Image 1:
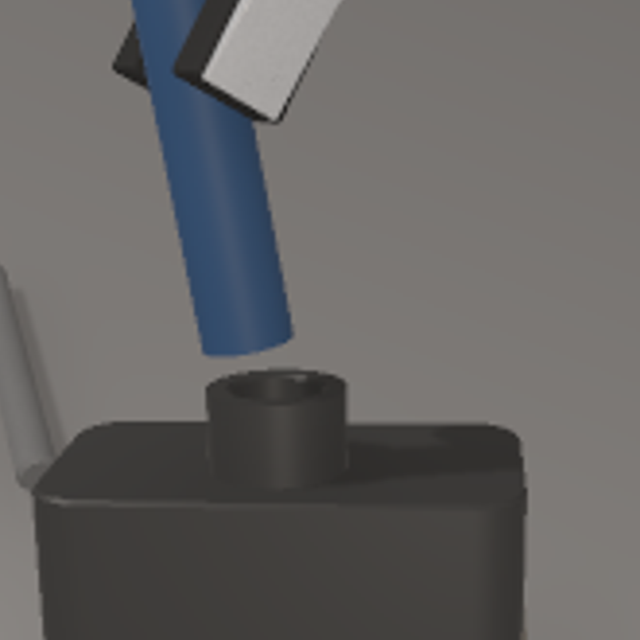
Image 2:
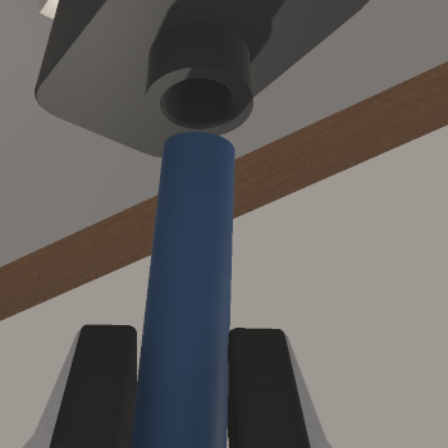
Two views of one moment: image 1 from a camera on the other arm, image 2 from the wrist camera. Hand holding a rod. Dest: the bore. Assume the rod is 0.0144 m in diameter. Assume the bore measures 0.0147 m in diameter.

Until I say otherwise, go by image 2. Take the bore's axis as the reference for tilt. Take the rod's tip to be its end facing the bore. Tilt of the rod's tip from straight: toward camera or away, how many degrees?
Toward, 8°
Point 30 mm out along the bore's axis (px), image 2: (198, 241)
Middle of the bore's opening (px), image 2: (198, 104)
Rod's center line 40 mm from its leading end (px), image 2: (183, 373)
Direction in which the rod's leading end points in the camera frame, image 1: [0.19, 0.95, 0.23]
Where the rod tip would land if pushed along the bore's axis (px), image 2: (199, 119)
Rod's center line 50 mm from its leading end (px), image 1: (184, 20)
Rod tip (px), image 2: (199, 149)

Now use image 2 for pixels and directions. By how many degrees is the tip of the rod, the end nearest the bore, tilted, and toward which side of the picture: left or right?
4° to the right
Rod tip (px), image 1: (248, 343)
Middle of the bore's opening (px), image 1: (276, 386)
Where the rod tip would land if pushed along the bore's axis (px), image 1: (249, 391)
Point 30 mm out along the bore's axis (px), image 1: (270, 195)

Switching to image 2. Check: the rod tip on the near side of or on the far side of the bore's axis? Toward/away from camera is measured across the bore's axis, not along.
Far side
